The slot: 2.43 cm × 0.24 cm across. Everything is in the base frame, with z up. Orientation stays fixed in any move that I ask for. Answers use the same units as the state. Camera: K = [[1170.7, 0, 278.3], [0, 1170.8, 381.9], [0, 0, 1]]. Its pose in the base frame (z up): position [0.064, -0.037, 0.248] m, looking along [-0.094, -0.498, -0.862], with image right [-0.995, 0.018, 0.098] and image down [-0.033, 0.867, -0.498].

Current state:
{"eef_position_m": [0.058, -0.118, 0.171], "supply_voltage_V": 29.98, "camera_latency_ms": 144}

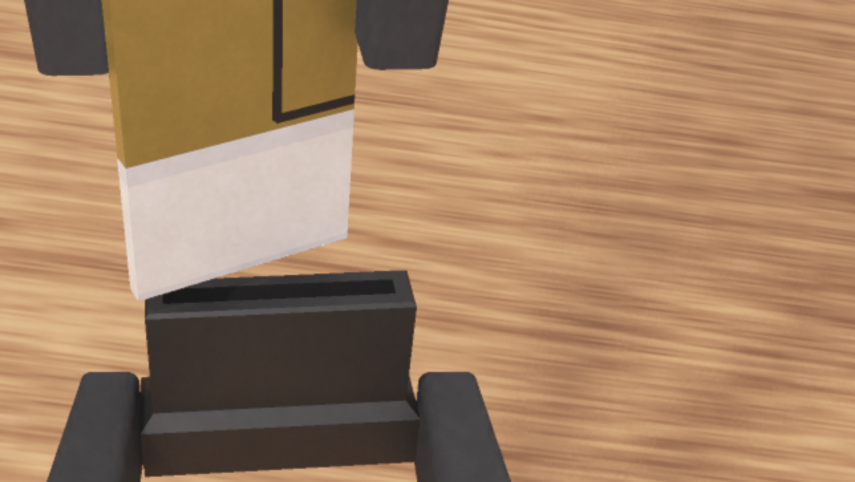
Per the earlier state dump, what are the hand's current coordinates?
[0.058, -0.118, 0.171]
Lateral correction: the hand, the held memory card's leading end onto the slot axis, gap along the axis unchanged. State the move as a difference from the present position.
[-0.004, 0.002, 0.001]
